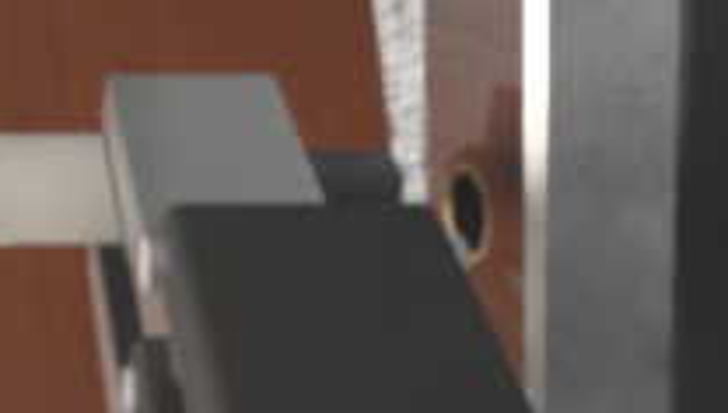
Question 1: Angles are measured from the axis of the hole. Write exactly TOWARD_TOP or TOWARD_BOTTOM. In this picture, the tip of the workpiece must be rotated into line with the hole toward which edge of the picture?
TOWARD_TOP

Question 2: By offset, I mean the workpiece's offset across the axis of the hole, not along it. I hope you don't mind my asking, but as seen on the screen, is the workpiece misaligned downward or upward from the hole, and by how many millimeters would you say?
Upward, 3.8 mm

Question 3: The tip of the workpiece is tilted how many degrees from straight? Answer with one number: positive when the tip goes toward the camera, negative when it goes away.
+3°

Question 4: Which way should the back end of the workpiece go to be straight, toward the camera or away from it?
Toward the camera, by 3°.

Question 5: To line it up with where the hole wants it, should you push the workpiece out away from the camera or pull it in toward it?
Pull in

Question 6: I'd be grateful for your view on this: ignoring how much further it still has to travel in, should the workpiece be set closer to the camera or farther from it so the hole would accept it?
closer

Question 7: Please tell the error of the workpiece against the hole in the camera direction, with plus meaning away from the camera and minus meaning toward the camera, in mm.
+3.6 mm
